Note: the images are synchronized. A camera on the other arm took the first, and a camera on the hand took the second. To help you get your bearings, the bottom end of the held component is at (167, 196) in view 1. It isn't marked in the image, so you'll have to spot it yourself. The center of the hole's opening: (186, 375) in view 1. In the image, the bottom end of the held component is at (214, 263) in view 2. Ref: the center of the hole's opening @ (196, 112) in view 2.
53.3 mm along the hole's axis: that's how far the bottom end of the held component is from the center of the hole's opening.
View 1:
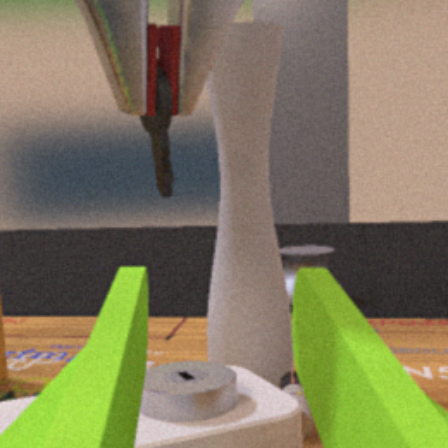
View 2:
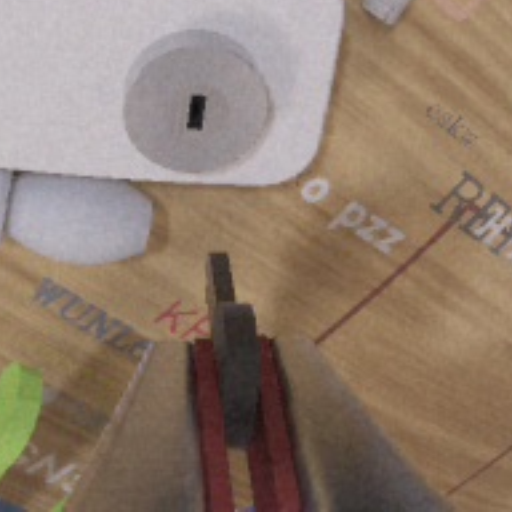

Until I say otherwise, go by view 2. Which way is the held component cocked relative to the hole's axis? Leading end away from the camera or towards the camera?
Away
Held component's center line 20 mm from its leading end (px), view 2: (225, 341)
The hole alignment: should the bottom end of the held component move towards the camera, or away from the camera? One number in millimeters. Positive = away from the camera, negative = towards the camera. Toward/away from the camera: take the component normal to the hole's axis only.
+3.0
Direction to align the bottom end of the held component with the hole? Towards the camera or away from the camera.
Away
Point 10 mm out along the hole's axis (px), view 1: (184, 343)
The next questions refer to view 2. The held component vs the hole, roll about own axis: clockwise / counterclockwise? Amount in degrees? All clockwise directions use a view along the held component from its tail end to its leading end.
2° counterclockwise
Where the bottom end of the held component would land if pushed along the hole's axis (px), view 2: (188, 101)
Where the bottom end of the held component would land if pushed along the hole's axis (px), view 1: (177, 374)
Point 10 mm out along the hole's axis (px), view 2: (200, 136)
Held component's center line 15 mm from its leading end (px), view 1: (160, 144)
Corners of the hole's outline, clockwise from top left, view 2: (191, 94), (206, 95), (201, 130), (186, 129)
